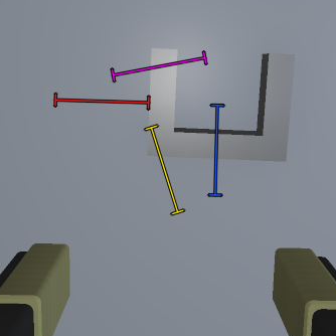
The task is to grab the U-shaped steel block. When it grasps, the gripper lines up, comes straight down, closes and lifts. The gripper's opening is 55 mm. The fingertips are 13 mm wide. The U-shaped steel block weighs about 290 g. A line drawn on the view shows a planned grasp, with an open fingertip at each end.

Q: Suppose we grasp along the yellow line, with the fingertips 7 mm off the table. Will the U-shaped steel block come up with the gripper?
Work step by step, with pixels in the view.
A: Open fingertips: (151, 127) and (177, 212)
Way in: a finger hits the U-shaped steel block at (160, 125).
Answer: No
